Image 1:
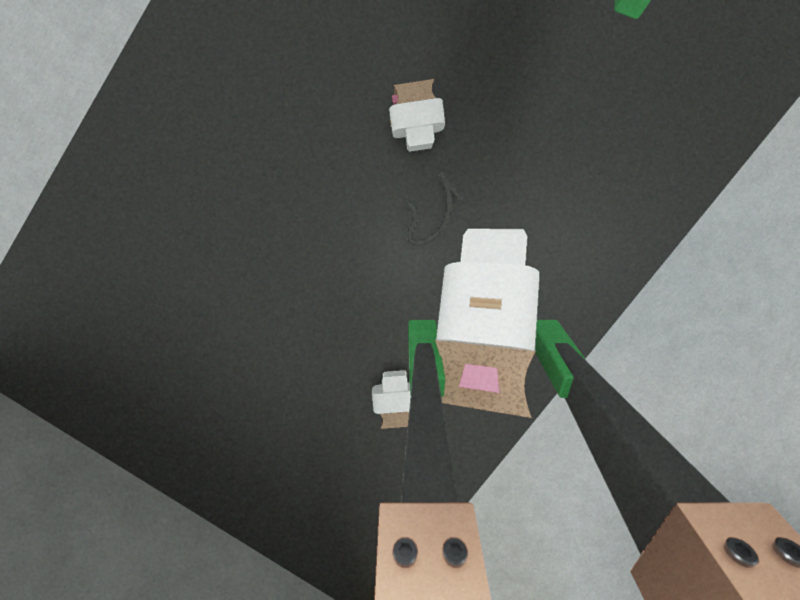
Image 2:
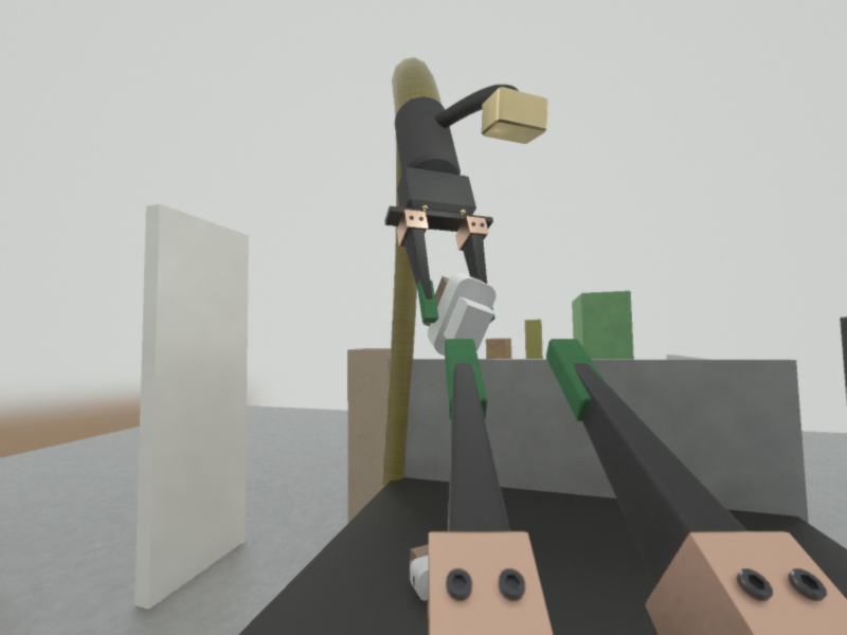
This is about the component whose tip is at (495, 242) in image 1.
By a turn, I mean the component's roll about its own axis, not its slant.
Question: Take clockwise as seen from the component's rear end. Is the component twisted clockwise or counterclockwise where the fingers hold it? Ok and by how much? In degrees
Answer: 16 deg counterclockwise
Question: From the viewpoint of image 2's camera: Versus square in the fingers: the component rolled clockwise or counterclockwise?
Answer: Clockwise
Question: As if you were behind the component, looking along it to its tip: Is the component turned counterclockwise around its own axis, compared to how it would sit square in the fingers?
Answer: Yes
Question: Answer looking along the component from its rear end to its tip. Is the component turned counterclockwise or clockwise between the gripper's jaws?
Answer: Counterclockwise
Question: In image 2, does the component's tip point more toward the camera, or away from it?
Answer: Toward
